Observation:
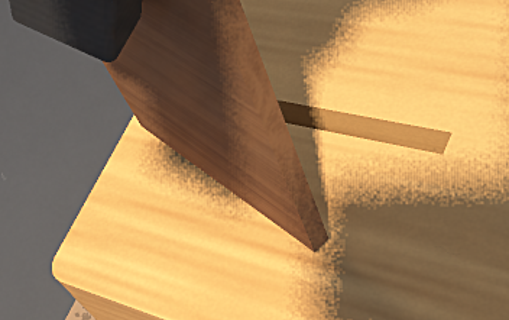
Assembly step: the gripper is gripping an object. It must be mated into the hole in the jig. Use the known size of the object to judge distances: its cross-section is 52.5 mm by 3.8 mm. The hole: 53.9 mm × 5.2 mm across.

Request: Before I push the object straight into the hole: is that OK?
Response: No. Roll the object 20° counterclockwise, as seen from its top. Shift the object 21.3 mm right and 7.1 mm to the far side. Then push it straight in.
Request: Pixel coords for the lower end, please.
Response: [227, 178]
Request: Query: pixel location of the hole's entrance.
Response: [316, 118]
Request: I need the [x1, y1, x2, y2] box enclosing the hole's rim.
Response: [199, 87, 452, 154]
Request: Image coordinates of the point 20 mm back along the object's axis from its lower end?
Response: [198, 121]
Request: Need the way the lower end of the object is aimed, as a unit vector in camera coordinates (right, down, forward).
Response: [0.38, 0.48, 0.79]
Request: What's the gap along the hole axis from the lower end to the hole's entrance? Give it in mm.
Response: 2.1 mm
